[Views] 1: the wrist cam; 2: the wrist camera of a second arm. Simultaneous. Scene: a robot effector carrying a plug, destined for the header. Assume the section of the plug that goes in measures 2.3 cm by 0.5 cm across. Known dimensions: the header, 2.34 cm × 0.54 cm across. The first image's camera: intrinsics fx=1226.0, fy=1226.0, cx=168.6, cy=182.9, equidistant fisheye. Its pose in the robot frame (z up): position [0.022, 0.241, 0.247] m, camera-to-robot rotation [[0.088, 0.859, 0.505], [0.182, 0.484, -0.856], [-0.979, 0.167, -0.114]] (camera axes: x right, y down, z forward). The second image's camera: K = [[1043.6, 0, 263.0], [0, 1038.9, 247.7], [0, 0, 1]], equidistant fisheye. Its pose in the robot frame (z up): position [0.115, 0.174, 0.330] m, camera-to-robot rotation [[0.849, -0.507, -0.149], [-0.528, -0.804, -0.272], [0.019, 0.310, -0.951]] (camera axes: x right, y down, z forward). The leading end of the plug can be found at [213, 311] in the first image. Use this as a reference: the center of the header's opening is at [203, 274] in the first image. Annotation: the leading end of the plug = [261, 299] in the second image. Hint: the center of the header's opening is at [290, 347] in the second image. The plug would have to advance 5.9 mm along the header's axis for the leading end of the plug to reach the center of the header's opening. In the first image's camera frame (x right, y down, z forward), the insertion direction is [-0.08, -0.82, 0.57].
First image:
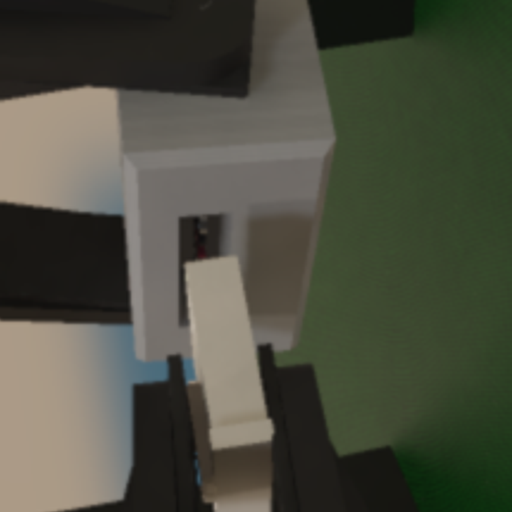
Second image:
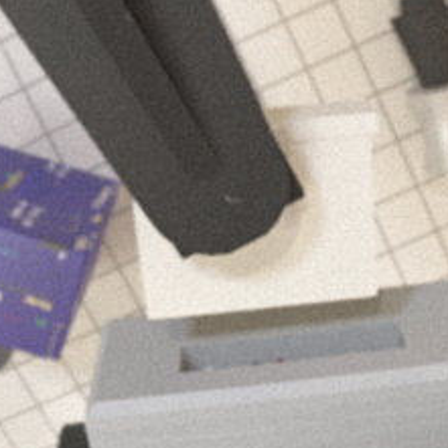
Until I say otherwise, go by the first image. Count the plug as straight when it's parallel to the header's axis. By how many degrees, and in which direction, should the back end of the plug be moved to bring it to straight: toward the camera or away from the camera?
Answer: 2°, toward the camera
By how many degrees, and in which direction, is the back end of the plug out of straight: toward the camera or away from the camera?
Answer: 2°, away from the camera
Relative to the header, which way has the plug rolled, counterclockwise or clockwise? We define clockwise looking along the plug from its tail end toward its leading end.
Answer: Counterclockwise
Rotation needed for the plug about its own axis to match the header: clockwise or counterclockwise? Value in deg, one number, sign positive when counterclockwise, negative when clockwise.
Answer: -3
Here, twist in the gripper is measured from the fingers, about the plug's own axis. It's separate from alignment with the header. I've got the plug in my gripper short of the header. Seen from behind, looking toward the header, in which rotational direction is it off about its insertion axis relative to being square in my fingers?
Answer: Clockwise
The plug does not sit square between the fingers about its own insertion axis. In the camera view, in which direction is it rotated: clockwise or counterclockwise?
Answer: Clockwise
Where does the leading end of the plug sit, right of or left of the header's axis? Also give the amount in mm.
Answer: Right, 0.6 mm
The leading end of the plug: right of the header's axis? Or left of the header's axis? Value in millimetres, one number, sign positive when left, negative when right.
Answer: -0.6
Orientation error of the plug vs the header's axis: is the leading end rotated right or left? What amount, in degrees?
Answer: Left, 3 degrees
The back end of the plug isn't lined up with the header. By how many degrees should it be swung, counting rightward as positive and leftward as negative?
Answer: -3°
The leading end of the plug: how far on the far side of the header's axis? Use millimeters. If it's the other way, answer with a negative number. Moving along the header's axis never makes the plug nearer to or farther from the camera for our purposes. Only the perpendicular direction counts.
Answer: -2.4
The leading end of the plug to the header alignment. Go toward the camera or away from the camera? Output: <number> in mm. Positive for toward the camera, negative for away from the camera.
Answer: -2.4
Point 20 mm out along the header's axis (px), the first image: [223, 447]
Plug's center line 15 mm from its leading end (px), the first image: [236, 446]
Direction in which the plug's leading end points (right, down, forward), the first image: [-0.14, -0.83, 0.53]
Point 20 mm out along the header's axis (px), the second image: [270, 169]
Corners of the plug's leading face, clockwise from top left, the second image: [149, 301], [368, 277], [376, 297], [148, 321]
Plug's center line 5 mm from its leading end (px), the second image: [257, 254]
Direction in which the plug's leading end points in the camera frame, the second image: [0.08, 0.92, 0.37]
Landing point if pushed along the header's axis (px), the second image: [267, 348]
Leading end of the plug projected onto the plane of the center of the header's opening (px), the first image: [207, 262]
